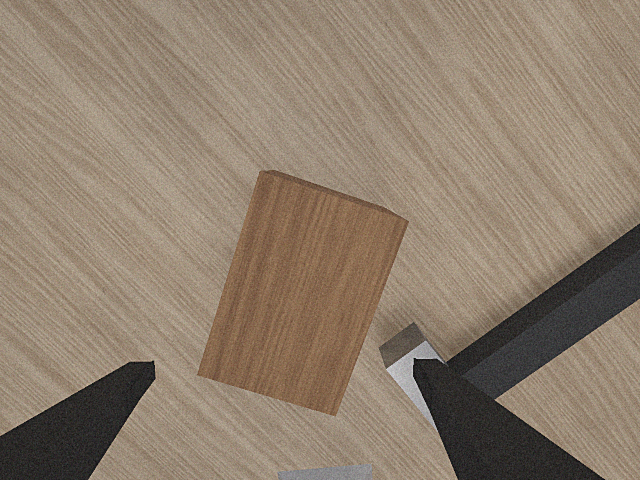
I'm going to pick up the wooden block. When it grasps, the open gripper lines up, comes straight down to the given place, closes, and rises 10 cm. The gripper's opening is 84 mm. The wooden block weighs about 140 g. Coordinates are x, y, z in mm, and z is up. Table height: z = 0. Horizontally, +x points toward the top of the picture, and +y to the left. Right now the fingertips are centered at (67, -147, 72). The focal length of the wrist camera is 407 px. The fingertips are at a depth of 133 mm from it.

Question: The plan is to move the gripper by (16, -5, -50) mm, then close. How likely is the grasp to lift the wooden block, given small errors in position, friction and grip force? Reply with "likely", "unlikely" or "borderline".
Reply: likely

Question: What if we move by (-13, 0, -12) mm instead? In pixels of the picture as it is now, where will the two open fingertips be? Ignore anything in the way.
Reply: (170, 385) and (403, 383)

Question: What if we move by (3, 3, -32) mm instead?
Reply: (177, 323) and (386, 321)

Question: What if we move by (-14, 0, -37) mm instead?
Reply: (191, 356) and (390, 354)

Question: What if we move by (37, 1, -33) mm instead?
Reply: (178, 240) and (393, 239)

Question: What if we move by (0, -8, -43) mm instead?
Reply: (212, 320) and (407, 318)

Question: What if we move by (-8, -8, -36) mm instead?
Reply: (209, 343) and (410, 341)

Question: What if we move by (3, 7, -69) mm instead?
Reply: (194, 294) and (365, 293)
